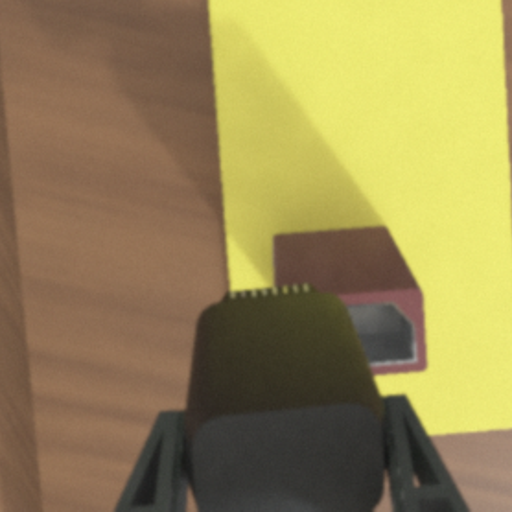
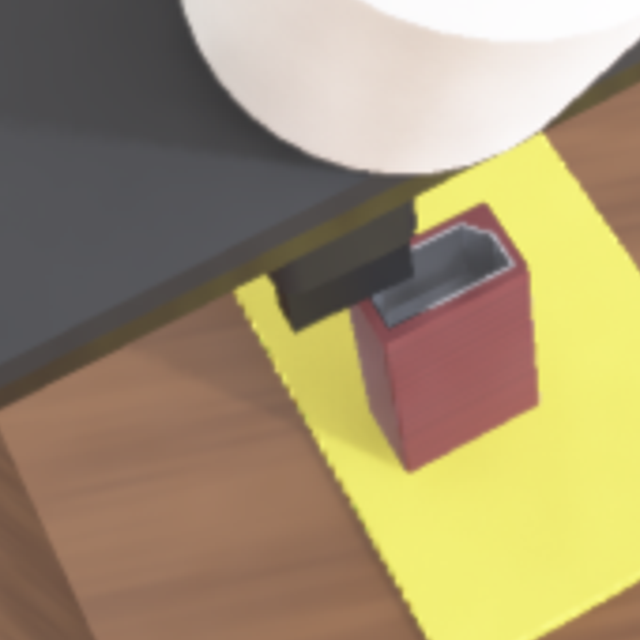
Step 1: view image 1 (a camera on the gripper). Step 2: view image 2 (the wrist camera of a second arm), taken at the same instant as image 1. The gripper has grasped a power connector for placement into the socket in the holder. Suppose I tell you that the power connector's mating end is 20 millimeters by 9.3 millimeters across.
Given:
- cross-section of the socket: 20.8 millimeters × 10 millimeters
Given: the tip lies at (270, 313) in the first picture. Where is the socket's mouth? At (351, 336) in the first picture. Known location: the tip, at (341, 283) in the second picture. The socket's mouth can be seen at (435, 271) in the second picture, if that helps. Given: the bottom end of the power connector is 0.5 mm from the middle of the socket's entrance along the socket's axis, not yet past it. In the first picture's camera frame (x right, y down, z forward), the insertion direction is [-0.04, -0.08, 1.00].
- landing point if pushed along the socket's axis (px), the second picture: (341, 284)
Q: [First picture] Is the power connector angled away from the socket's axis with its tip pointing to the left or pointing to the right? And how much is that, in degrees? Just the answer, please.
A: left, 2°
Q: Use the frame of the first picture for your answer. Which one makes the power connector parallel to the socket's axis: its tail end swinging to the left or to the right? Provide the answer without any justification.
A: left
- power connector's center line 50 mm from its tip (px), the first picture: (288, 463)
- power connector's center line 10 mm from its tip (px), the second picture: (335, 246)
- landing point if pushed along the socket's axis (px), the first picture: (270, 312)
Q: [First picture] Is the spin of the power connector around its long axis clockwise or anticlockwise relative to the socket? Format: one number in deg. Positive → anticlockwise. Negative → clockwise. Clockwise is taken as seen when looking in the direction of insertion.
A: 0
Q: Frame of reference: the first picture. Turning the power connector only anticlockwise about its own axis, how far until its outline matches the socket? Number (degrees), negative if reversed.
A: 0
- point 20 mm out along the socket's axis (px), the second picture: (424, 198)
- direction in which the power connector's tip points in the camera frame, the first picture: [-0.08, -0.06, 1.00]
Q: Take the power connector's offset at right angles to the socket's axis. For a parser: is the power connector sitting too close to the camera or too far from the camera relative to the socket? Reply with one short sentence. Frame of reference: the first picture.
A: It is too close to the camera.
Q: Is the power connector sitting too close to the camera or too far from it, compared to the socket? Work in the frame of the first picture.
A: Too close
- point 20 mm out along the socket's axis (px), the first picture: (364, 387)
